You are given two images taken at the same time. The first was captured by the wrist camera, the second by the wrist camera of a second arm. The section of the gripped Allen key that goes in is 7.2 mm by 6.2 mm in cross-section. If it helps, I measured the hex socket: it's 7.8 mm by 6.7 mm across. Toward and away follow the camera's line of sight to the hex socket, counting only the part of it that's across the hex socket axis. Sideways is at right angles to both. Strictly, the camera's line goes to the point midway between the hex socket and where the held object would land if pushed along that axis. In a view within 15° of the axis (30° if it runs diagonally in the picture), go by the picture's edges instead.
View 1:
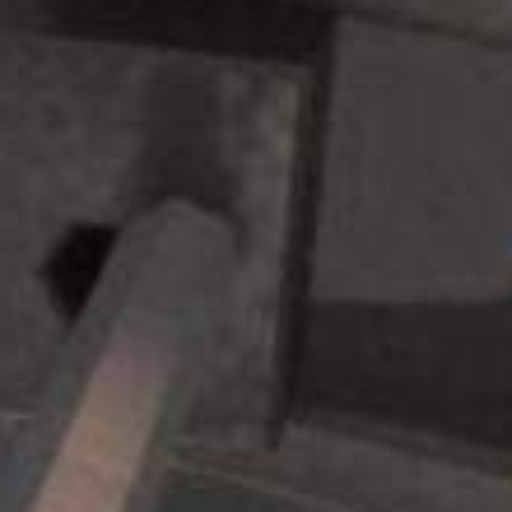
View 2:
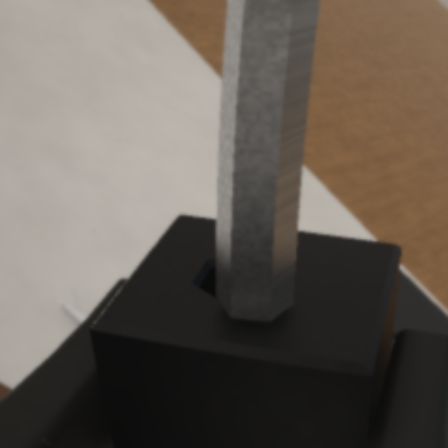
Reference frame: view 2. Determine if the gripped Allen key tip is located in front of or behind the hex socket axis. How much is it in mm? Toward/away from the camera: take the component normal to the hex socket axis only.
5.1 mm in front
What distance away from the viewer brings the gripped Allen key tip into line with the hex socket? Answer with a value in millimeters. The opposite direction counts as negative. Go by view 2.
5.1
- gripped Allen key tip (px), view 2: (254, 304)
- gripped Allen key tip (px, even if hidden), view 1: (182, 248)
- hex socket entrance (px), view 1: (106, 283)
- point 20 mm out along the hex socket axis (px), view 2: (236, 76)
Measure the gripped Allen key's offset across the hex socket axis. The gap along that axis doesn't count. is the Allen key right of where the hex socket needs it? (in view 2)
yes
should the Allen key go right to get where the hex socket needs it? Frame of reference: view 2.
no
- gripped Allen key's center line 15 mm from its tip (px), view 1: (126, 380)
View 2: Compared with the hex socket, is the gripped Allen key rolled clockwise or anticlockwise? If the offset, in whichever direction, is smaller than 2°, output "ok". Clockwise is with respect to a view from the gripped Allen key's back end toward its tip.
clockwise
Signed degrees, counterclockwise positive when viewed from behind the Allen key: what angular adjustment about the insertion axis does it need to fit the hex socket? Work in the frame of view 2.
+21
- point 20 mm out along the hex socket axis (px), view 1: (27, 479)
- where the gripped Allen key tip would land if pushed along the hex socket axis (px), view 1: (183, 246)
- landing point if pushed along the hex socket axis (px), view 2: (254, 306)
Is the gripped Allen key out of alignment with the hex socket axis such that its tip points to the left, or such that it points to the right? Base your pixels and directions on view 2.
left
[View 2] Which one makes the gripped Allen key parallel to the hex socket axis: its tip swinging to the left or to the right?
right
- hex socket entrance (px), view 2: (236, 277)
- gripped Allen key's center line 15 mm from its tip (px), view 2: (260, 150)
